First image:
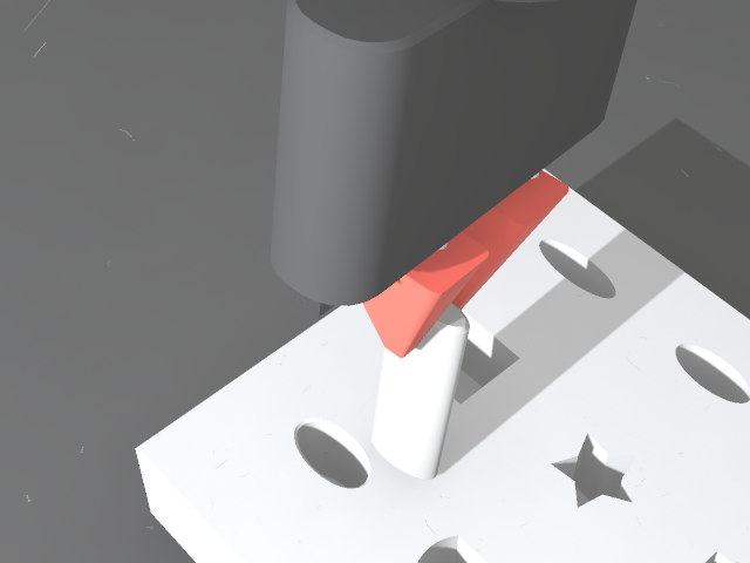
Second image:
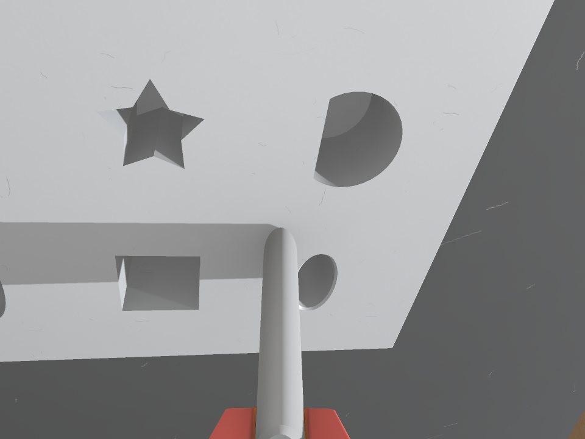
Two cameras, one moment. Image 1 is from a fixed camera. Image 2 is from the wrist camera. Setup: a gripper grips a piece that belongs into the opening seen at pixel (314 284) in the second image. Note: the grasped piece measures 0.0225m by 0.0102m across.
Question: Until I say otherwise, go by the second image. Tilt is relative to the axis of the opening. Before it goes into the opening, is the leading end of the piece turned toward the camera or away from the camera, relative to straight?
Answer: away

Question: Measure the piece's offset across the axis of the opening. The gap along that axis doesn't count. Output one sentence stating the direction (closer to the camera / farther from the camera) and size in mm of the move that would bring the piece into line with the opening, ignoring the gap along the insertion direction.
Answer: Move it 17.7 mm farther from the camera.

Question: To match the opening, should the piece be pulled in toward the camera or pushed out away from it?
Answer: Pushed out

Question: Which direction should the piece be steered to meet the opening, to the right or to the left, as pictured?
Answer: It should be steered to the right.

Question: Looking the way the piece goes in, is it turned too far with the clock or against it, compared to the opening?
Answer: Against it

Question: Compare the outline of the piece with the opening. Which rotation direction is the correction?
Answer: Clockwise

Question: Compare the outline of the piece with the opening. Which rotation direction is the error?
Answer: Counterclockwise

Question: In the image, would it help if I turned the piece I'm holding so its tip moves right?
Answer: No

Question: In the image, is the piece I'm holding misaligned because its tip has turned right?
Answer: Yes

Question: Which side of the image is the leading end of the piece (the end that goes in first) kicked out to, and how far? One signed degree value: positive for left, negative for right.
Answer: -7°
